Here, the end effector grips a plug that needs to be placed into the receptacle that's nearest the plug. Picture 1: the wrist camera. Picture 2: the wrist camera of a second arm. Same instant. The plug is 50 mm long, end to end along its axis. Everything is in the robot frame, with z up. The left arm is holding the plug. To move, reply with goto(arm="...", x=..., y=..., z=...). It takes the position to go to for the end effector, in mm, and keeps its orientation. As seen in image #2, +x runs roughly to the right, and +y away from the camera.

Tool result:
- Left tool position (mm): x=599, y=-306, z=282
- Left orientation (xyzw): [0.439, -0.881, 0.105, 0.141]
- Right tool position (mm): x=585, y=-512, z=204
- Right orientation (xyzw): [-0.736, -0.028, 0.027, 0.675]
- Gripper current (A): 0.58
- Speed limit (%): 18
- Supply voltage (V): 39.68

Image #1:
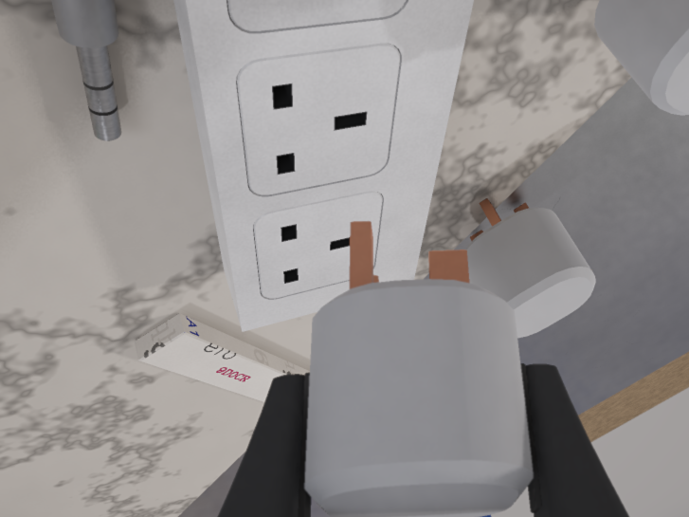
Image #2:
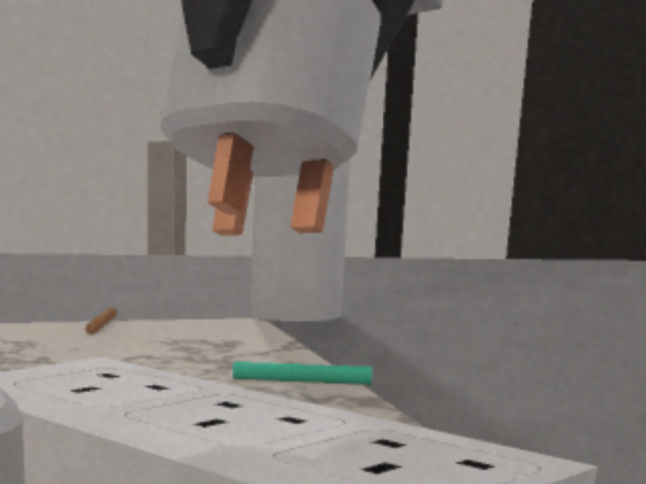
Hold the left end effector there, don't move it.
goto(arm="left", x=599, y=-306, z=282)
